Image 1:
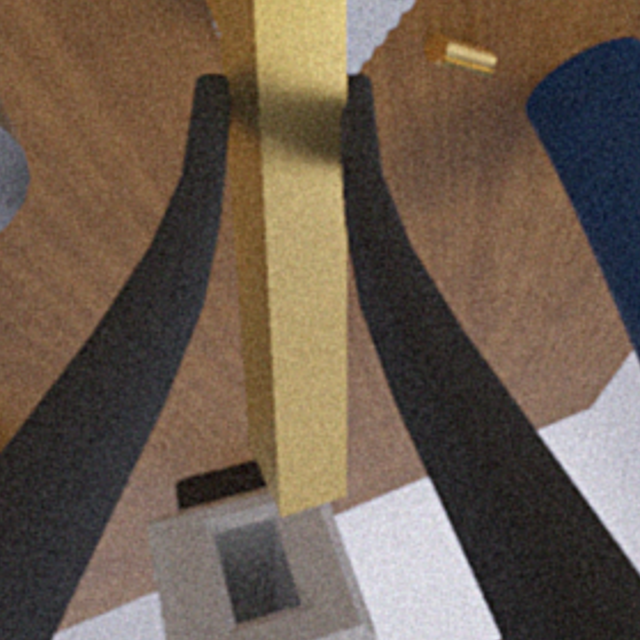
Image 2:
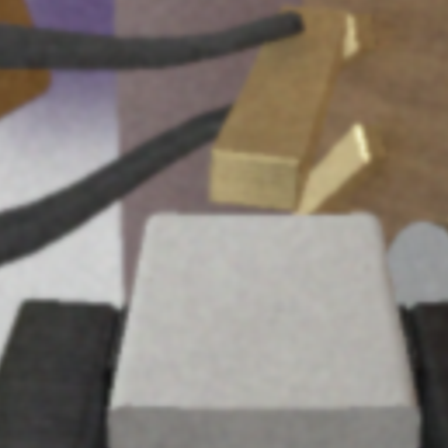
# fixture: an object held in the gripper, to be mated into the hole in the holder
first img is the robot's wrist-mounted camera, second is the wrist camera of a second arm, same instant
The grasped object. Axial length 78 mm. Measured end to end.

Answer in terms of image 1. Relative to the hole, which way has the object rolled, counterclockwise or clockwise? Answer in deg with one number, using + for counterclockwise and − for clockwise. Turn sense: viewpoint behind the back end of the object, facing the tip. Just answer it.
3
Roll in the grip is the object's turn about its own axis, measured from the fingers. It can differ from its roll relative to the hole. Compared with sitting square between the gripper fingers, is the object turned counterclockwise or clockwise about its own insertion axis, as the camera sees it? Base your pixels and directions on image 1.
Counterclockwise
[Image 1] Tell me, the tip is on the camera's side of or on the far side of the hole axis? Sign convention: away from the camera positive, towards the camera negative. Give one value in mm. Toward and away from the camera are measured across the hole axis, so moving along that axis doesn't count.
-1.1
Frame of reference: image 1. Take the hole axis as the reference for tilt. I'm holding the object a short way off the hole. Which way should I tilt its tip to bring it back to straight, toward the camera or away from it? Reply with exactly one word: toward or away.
away
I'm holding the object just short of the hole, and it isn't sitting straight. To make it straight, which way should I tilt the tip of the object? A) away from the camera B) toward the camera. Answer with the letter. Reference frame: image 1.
A
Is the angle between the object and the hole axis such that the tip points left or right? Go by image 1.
right
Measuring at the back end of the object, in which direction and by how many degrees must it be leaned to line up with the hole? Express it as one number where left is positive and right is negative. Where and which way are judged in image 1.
-2°
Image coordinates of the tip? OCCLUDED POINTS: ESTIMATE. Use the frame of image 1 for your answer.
(295, 471)
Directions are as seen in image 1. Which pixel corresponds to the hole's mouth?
(255, 563)
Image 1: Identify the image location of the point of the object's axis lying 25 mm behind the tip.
(290, 335)
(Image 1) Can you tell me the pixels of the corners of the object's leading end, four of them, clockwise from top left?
(255, 446), (306, 431), (339, 497), (284, 515)
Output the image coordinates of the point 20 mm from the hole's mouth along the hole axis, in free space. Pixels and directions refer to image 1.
(254, 494)
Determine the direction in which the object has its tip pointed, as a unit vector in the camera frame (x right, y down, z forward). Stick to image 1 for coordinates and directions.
[0.03, 0.88, 0.47]
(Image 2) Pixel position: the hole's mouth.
(273, 303)
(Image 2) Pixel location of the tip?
(254, 183)
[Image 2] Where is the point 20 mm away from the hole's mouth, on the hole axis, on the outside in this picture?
(272, 236)
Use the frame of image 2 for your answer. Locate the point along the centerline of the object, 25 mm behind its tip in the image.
(278, 122)
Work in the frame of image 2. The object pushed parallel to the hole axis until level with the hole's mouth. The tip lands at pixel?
(252, 270)
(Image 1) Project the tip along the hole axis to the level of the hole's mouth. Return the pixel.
(293, 569)
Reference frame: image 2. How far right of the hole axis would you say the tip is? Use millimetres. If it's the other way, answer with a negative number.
-2.8
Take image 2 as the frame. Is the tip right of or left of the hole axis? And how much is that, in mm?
left, 2.8 mm
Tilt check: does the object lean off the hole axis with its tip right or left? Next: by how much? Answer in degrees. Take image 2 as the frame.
left, 9°
